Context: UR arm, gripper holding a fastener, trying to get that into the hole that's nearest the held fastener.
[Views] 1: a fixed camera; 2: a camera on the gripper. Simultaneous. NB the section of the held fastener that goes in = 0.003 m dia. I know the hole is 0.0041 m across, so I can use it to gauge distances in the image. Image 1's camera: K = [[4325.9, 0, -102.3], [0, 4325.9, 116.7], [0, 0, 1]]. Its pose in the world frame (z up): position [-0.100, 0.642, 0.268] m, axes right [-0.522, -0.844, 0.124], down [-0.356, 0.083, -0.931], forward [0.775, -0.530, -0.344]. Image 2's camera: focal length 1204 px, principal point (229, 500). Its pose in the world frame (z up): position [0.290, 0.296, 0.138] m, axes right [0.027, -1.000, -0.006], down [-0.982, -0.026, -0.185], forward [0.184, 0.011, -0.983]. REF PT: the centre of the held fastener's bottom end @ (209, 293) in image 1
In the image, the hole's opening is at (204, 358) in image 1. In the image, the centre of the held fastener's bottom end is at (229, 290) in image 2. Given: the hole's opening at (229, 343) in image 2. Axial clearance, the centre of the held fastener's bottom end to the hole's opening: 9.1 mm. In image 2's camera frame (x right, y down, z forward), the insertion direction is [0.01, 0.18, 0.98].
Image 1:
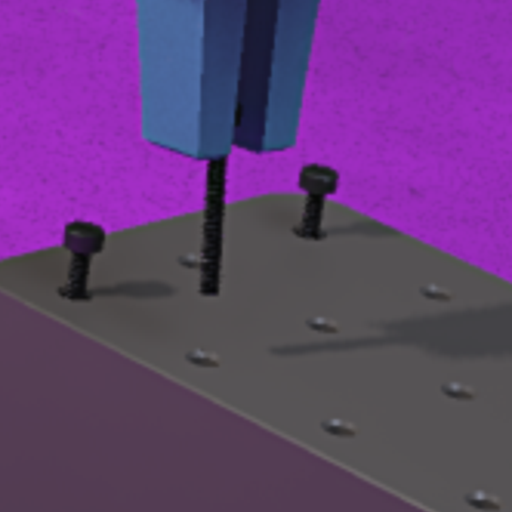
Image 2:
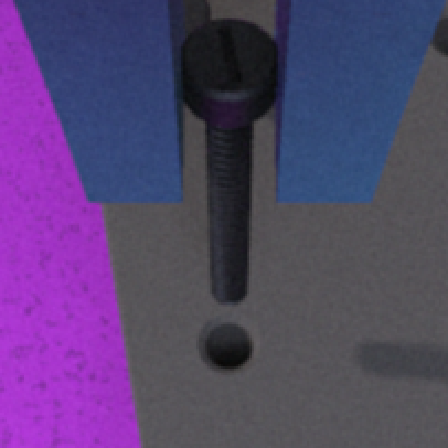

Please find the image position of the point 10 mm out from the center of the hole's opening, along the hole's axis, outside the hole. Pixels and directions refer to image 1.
(215, 291)
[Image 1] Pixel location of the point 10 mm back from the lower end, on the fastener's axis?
(213, 221)
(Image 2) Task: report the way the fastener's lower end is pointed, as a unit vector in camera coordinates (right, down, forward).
[0.00, 0.33, 0.94]
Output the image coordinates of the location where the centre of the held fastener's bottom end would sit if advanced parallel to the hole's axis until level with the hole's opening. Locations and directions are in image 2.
(230, 328)
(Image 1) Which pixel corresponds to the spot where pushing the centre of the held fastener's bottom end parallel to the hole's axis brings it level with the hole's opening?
(199, 354)
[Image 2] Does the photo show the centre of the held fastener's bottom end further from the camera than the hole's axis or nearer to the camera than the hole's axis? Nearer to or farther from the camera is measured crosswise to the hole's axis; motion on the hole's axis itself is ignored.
Further
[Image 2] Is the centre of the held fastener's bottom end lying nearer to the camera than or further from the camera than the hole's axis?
Further
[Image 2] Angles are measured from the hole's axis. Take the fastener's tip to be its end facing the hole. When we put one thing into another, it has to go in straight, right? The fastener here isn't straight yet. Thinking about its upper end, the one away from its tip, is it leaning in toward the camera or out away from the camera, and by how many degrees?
Out away from the camera, 9 degrees.
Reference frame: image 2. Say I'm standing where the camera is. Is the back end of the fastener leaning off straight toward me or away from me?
Away
